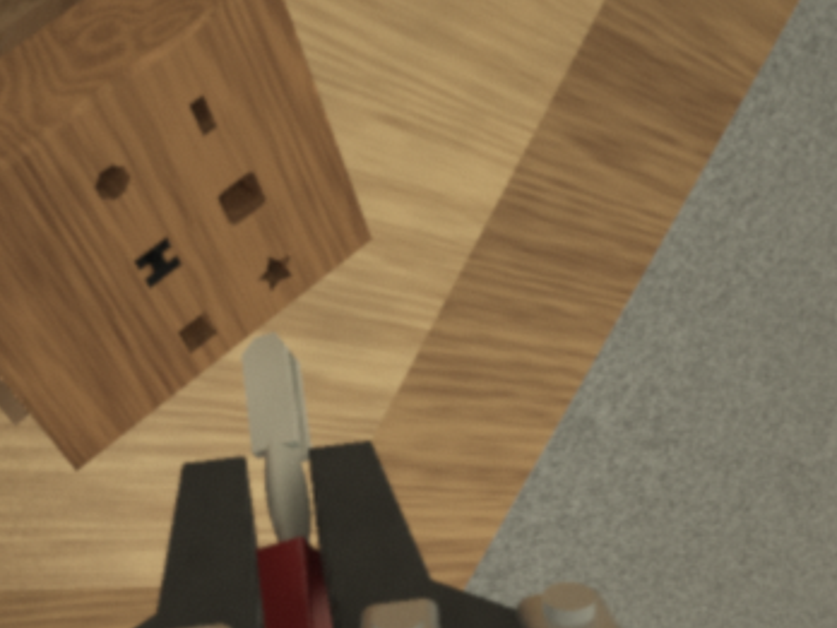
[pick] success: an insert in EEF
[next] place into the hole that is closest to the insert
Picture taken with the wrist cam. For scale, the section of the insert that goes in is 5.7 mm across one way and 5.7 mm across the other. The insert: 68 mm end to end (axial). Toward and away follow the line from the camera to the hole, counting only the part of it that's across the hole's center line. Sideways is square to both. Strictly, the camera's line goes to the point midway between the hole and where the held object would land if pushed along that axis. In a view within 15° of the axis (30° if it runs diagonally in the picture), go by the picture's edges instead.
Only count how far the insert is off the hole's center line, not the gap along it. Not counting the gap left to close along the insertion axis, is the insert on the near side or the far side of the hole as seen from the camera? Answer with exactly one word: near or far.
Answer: near
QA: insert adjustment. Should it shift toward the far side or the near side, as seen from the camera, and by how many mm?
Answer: Far side, 4 mm
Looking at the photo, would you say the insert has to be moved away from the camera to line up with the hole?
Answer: Yes
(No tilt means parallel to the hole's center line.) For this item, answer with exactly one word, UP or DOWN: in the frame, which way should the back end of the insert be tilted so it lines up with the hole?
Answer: UP
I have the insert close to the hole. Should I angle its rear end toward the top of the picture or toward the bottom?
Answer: Top
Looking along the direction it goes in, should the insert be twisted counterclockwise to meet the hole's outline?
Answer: No.
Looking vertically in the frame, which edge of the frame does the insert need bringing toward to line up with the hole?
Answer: The bottom edge
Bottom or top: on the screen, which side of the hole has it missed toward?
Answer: top
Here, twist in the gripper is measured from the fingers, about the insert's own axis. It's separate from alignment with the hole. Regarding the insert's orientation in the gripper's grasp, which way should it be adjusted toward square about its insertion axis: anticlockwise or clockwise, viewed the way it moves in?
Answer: Clockwise
